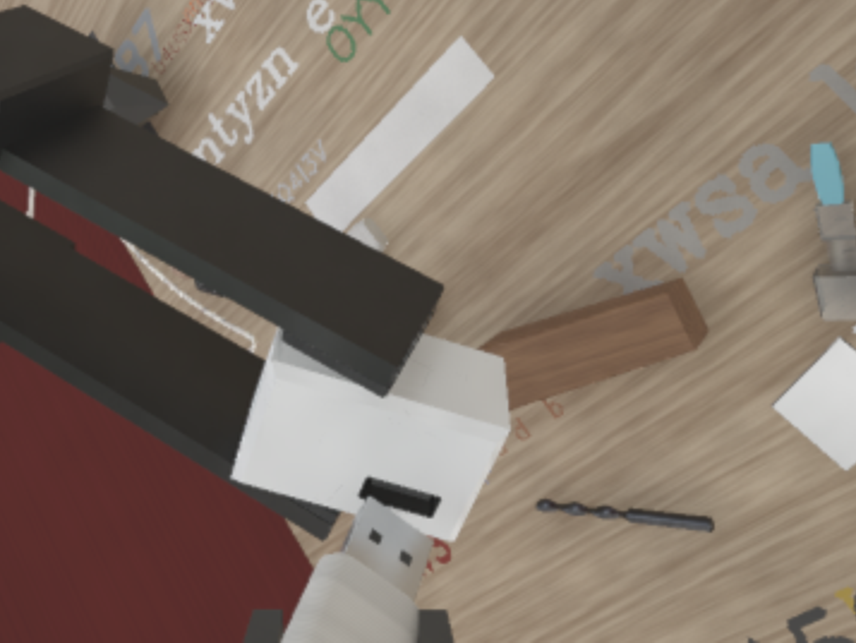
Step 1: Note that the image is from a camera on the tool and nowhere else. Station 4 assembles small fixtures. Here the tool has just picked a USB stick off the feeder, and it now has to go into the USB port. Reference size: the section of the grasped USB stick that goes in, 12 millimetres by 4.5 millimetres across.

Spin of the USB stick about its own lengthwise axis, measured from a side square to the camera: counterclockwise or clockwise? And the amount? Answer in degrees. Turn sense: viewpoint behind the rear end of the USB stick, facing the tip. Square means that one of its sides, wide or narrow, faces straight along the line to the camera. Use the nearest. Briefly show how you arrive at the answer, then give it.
Across its tip, its midline runs from (363, 502) to (428, 548)
Square to the camera, that would run from (360, 507) to (431, 543)
So it's rolled about 12° clockwise
Final answer: Clockwise, 12 degrees
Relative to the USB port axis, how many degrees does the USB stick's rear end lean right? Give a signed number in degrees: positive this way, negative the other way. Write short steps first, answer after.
Tip at (395, 525)
10 mm back along its center line: (374, 580)
If it were straight, that would be at (391, 587)
The difference has a component of 17.7 px left
At about 6.94 px/mm, that's 17.7 / 6.94 = 2.6 mm
Its rear end leans asin(2.6 / 10) = 15° that way, so its tip points right
Final answer: -15
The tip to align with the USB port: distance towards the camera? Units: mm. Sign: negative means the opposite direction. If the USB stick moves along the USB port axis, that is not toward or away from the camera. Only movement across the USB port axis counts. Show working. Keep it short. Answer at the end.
Tip at (395, 525), USB port at (399, 497)
Gap along the axis ≈ 3.7 mm
Pushed straight in, it lands at (396, 504)
Its miss has a component of 7.3 px away from the camera
Scale that way ≈ 4.55 px/mm
Offset = 7.3 / 4.55 = 1.6 mm
Final answer: 1.6
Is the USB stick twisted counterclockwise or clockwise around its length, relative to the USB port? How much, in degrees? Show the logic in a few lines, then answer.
Across its tip, its midline runs from (363, 502) to (428, 548)
Matched to the USB port, that would run from (361, 506) to (430, 544)
So it's rolled about 9° clockwise
Final answer: Clockwise, 9 degrees
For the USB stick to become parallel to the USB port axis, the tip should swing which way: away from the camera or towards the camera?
Towards
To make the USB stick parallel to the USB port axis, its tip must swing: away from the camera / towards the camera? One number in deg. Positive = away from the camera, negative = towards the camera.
-4
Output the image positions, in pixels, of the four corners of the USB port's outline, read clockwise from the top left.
(366, 475), (443, 497), (432, 519), (356, 497)
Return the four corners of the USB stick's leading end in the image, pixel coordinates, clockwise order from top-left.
(369, 494), (435, 540), (421, 556), (357, 511)
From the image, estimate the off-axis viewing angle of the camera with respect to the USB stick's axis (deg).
50 degrees
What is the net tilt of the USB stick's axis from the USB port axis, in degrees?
15 degrees
